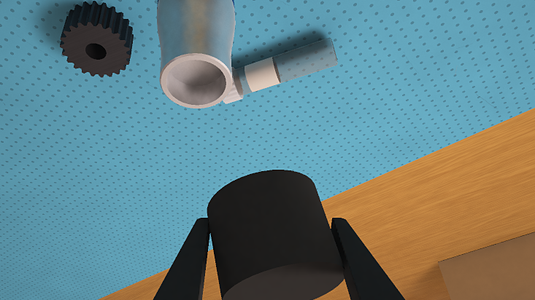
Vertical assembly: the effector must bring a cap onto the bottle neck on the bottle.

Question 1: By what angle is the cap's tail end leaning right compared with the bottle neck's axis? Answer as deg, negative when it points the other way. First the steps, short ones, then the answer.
Leading end at (261, 202)
30 mm back along its center line: (283, 286)
If it were straight, that would be at (270, 288)
The difference has a component of 13.0 px right
At about 3.35 px/mm, that's 13.0 / 3.35 = 3.9 mm
Its tail end leans asin(3.9 / 30) = 7° that way, so its leading end points left
Answer: 7

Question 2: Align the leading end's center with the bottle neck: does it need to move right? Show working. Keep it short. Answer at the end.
Leading end at (261, 202), bottle neck at (196, 83)
Gap along the axis ≈ 69.2 mm
Pushed straight on, it lands at (247, 67)
Its miss has a component of 51.8 px right
Scale that way ≈ 2.28 px/mm
Offset = 51.8 / 2.28 = 22.7 mm
Answer: no

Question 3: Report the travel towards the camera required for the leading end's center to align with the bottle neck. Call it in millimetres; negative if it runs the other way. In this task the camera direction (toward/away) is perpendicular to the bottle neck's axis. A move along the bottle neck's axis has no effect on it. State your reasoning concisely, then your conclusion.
Leading end at (261, 202), bottle neck at (196, 83)
Gap along the axis ≈ 69.2 mm
Pushed straight on, it lands at (247, 67)
Its miss has a component of 14.5 px towards the camera
Scale that way ≈ 1.76 px/mm
Offset = 14.5 / 1.76 = 8.2 mm
Answer: -8.2
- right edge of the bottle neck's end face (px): (231, 82)
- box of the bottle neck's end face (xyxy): [161, 55, 231, 108]
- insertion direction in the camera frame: [-0.07, -0.81, 0.58]
